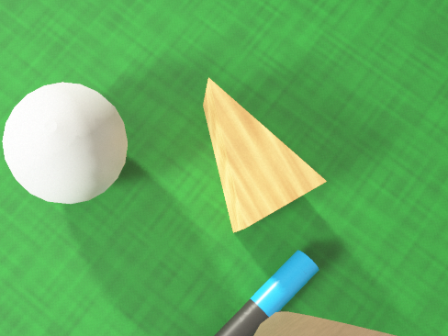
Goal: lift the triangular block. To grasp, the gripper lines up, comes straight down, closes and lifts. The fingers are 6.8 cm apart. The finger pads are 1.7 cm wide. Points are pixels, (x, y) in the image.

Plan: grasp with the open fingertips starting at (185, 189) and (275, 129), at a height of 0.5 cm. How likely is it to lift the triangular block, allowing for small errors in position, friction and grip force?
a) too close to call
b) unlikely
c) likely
c
